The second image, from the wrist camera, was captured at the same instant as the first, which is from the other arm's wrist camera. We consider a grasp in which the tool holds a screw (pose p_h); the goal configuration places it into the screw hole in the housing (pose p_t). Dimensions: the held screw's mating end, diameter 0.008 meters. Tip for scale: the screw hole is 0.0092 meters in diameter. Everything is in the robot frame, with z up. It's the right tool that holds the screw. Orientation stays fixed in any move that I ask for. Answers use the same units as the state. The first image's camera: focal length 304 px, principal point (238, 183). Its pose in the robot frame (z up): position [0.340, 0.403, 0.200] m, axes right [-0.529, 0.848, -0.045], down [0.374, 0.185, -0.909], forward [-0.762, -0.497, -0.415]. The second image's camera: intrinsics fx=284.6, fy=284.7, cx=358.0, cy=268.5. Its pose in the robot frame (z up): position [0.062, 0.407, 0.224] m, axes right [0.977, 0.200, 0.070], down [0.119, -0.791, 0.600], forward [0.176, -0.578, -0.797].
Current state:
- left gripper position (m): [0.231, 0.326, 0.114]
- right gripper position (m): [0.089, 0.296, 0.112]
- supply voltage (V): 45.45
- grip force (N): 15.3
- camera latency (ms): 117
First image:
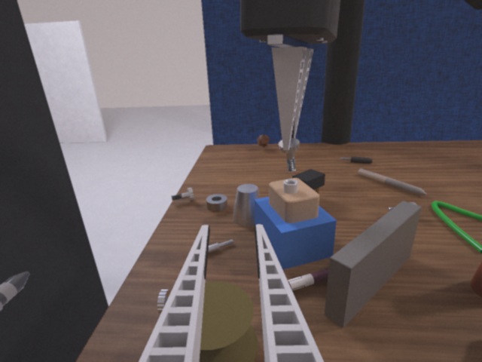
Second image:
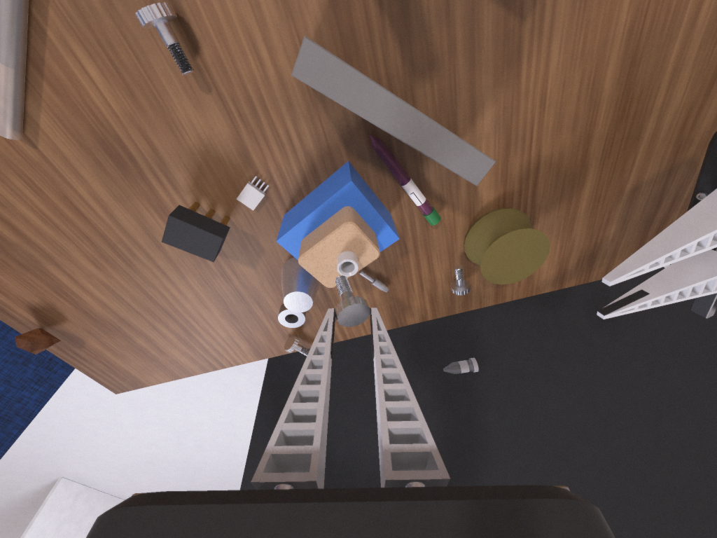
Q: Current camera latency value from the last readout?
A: 117 ms
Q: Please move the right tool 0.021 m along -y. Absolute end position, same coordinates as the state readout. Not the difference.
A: [0.089, 0.275, 0.112]
